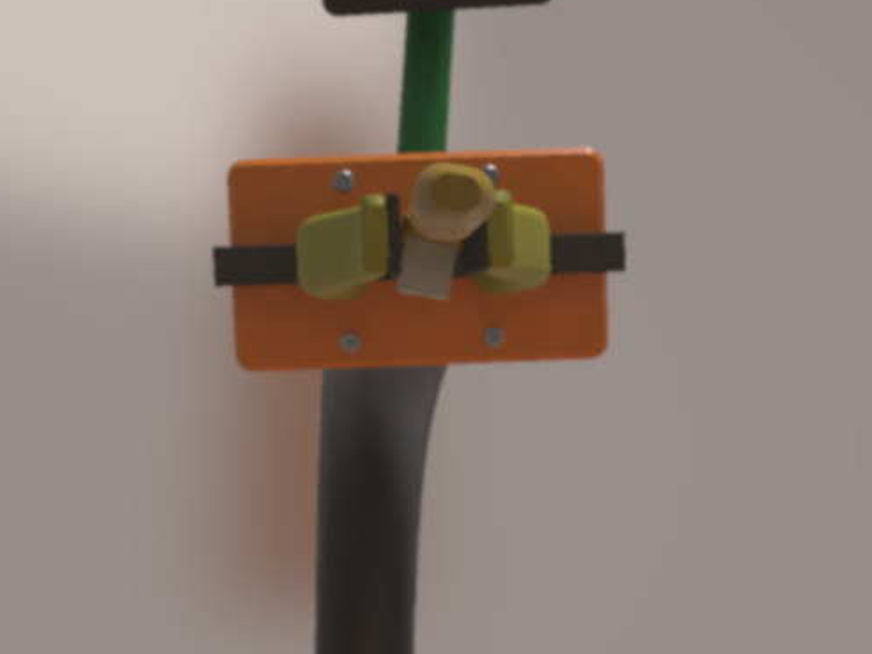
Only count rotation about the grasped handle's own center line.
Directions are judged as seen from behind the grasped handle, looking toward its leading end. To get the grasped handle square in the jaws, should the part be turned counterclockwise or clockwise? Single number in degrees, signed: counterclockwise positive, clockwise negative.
-12
